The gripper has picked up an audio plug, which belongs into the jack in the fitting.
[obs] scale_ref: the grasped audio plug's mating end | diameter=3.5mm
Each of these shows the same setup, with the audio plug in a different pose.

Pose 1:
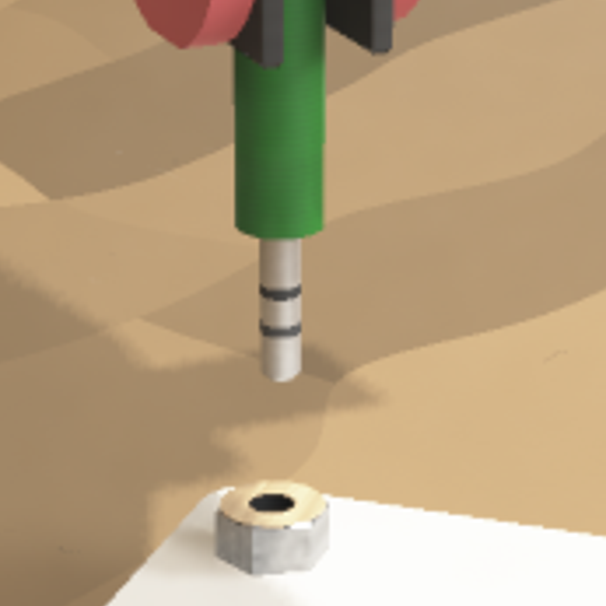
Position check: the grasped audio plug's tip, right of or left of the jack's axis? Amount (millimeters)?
Right, 0.8 mm

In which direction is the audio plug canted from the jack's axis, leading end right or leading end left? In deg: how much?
0°

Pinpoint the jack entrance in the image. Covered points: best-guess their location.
[272, 503]

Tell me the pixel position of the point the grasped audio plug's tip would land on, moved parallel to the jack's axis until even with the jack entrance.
[281, 500]

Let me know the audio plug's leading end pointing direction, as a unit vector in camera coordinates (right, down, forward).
[0.01, 0.94, 0.34]

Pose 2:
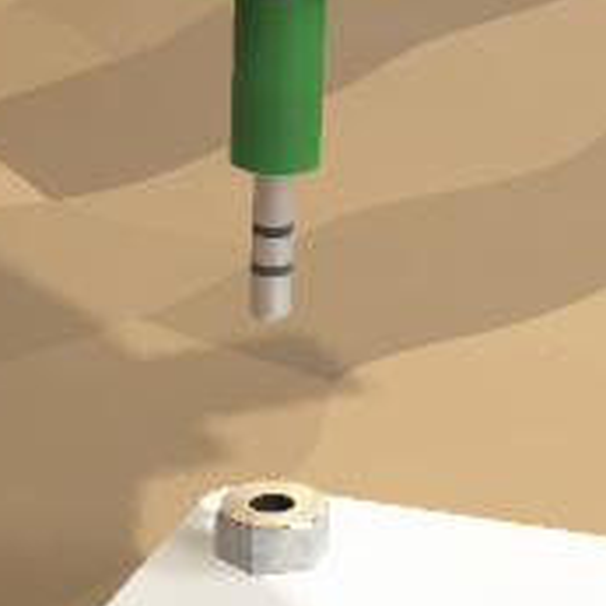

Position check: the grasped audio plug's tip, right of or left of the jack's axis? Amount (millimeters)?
Left, 0.2 mm

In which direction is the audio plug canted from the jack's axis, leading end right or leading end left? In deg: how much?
Left, 2°

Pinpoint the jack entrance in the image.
[272, 503]

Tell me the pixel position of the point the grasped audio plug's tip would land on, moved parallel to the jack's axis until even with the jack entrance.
[270, 503]

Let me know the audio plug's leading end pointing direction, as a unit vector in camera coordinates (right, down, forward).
[-0.03, 0.95, 0.32]

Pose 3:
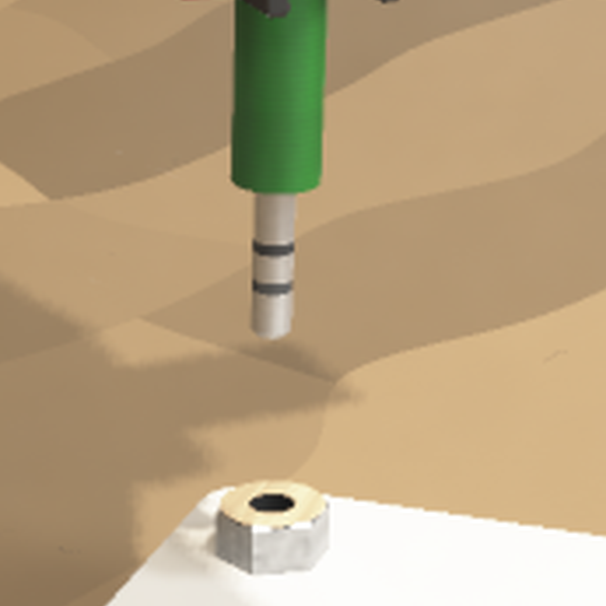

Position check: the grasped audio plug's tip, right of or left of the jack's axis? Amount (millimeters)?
Left, 0.1 mm

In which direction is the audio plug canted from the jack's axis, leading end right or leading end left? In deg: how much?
Left, 2°

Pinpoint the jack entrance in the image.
[272, 503]

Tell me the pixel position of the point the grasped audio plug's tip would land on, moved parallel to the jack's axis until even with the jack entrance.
[271, 508]

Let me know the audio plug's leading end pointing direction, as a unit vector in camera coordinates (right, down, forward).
[-0.03, 0.94, 0.34]

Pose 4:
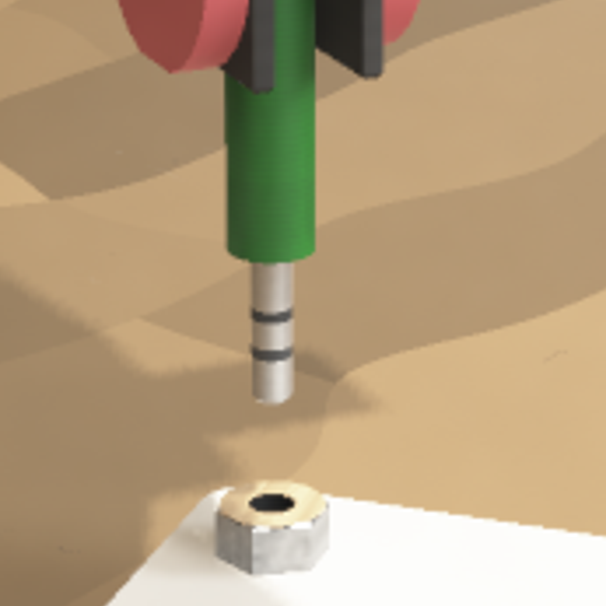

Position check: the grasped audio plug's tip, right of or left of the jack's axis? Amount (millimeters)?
0.0 mm

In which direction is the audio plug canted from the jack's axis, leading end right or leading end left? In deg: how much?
0°

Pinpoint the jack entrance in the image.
[272, 503]

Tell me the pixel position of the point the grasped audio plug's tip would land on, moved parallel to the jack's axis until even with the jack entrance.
[272, 503]

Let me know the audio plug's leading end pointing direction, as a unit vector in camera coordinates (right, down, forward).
[0.01, 0.94, 0.34]

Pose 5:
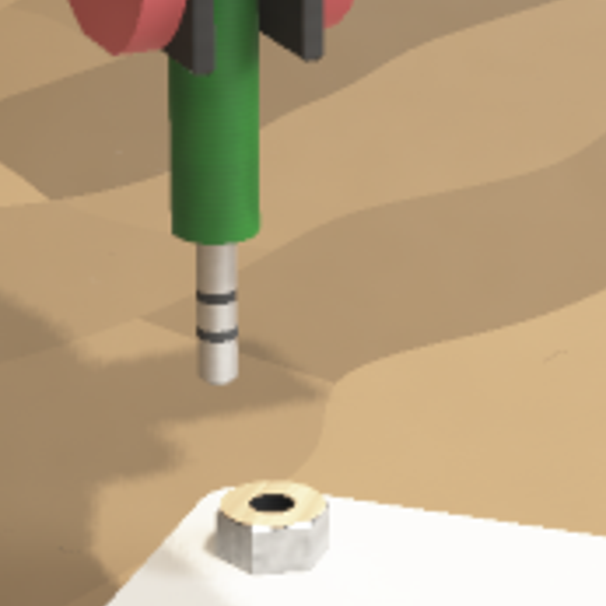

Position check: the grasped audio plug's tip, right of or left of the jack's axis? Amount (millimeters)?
Left, 4.7 mm

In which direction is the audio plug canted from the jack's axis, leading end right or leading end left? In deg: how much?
0°

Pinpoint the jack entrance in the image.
[272, 503]

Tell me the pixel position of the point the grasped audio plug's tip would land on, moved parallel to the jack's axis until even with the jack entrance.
[219, 492]

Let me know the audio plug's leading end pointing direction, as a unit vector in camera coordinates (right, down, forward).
[0.01, 0.94, 0.33]

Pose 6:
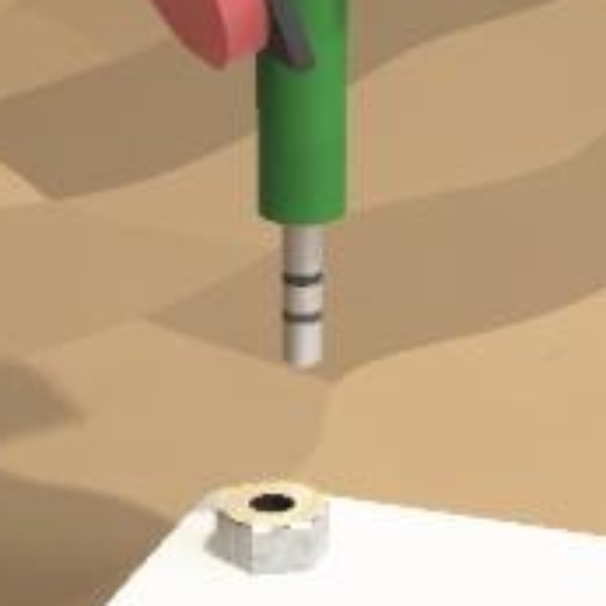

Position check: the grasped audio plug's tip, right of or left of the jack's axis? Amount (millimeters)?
Right, 2.7 mm

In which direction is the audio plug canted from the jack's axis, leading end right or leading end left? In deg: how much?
0°

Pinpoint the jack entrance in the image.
[272, 503]

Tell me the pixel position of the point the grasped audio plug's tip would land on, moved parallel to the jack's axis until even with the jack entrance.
[302, 497]

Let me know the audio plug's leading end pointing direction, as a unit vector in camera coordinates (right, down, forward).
[0.01, 0.94, 0.34]

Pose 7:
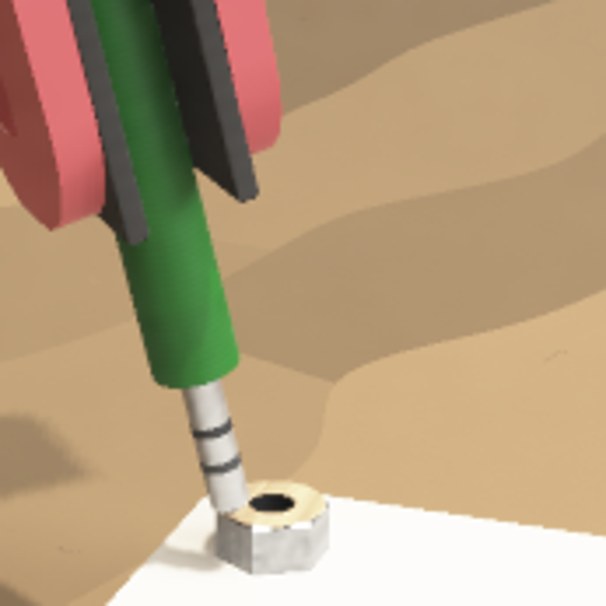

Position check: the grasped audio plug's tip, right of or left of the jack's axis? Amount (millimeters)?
Left, 3.6 mm

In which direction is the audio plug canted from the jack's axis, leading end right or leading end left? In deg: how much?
Right, 12°

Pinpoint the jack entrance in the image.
[272, 503]

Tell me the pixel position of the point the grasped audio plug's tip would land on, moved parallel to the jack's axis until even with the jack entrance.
[231, 526]

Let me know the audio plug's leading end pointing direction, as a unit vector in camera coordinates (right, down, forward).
[0.21, 0.89, 0.42]

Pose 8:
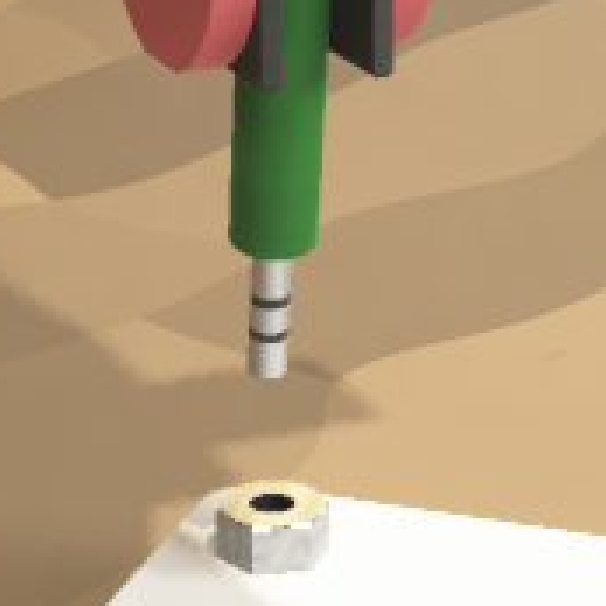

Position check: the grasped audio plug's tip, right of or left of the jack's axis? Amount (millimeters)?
Left, 0.5 mm

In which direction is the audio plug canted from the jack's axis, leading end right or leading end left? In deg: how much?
Left, 3°

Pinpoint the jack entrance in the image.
[272, 503]

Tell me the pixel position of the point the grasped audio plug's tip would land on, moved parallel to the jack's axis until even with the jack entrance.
[267, 489]

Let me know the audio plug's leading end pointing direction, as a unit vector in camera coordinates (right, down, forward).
[-0.04, 0.86, 0.52]
